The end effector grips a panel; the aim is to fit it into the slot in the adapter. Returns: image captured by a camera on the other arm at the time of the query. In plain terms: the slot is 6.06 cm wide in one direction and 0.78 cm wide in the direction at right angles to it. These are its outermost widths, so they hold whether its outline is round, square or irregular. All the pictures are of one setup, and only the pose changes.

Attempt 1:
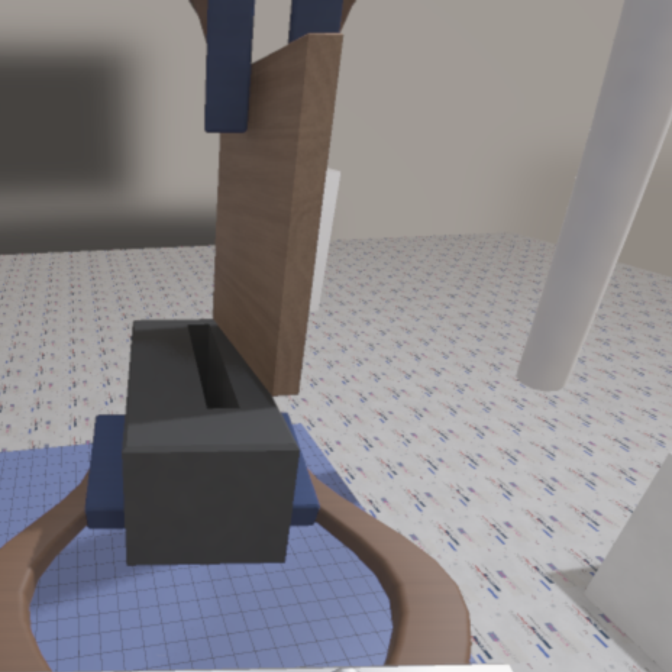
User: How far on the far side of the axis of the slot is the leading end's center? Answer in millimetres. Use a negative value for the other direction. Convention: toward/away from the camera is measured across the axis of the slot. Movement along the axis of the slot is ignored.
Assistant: 2.0
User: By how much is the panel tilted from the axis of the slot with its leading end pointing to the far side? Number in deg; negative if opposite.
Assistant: 0
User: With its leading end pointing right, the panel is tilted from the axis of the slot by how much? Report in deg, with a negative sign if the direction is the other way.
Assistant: 0
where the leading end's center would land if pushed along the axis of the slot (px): (246, 357)

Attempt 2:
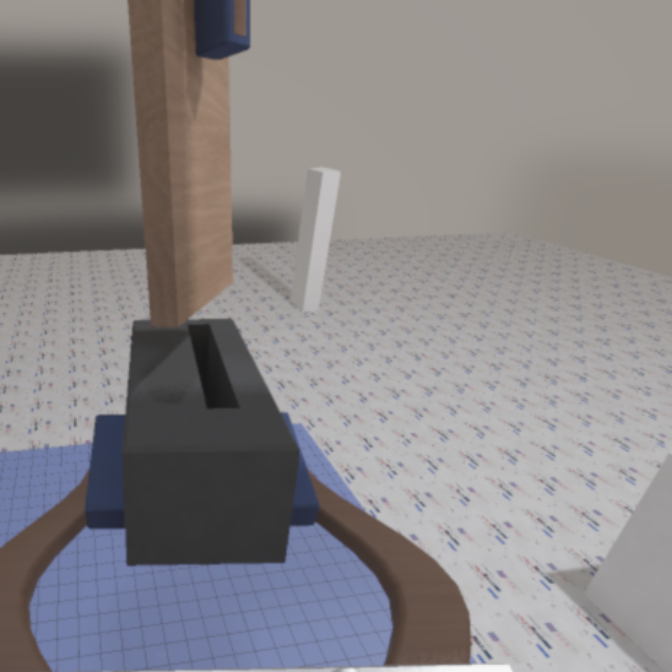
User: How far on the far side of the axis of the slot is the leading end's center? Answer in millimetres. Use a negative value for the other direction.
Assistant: -1.8
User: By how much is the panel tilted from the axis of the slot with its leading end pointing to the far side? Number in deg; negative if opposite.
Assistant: -5
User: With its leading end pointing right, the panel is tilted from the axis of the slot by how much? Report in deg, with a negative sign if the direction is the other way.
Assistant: 4
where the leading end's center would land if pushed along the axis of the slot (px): (197, 360)

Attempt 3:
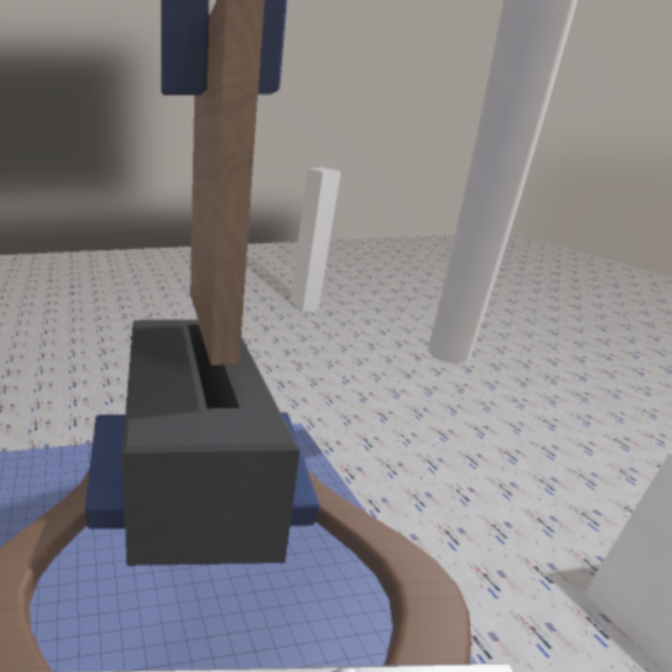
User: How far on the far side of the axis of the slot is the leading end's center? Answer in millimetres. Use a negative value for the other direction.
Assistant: 0.0
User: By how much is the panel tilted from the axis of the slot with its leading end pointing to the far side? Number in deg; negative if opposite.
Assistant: 0
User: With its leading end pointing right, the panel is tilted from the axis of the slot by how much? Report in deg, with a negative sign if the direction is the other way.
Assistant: 0
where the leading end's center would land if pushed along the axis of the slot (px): (208, 358)

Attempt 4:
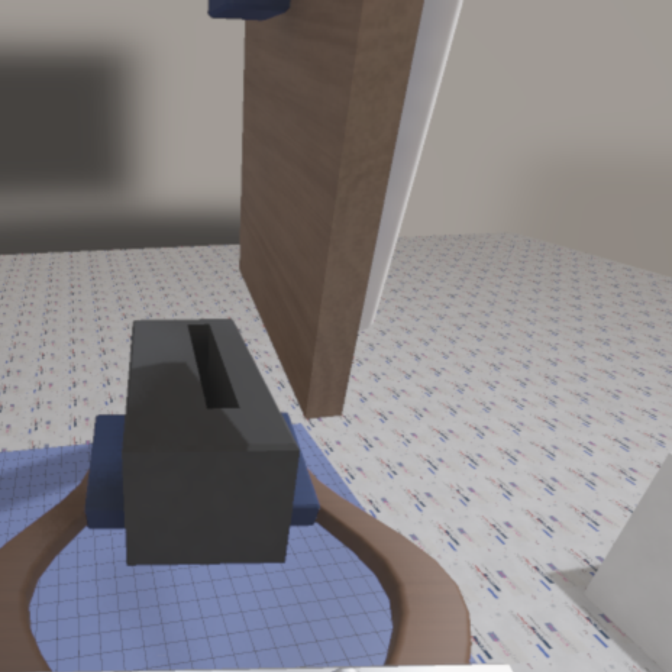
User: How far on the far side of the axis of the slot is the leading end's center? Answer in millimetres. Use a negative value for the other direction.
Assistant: -24.8
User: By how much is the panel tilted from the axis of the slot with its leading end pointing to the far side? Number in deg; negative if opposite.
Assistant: 14
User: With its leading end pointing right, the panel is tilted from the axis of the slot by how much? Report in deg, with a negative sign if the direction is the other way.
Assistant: 2
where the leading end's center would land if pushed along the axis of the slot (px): (271, 402)

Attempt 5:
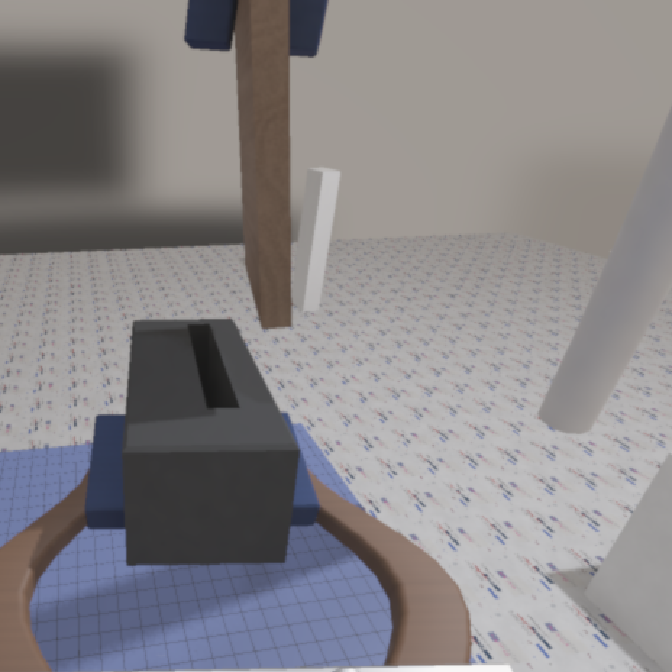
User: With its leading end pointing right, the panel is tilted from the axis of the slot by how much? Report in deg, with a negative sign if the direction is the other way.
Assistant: 6
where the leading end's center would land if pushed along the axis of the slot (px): (258, 357)

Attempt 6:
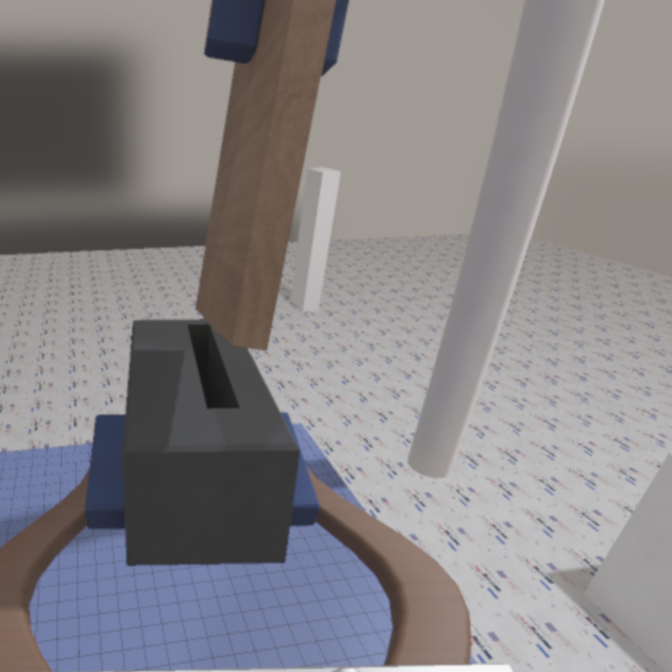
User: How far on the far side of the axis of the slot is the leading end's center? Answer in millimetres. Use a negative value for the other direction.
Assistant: -21.1
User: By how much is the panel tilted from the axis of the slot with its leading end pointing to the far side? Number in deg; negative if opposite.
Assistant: -12
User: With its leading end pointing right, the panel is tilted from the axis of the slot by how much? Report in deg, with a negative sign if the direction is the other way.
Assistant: -7
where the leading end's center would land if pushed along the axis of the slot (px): (218, 391)

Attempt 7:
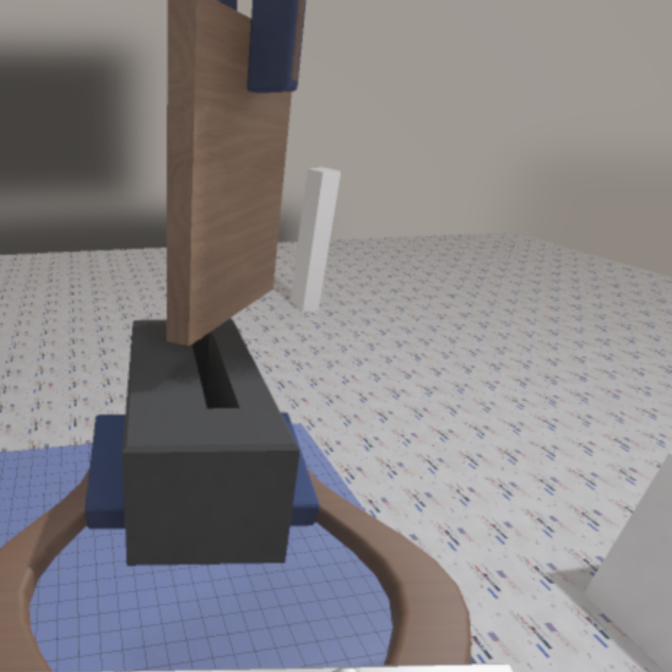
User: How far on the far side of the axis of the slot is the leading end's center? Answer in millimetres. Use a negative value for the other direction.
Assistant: 8.6
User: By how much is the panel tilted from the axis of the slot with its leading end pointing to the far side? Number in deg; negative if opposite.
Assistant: 1
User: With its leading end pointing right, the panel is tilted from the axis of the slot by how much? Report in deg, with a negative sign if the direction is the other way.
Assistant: 0
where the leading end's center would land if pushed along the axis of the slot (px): (225, 347)
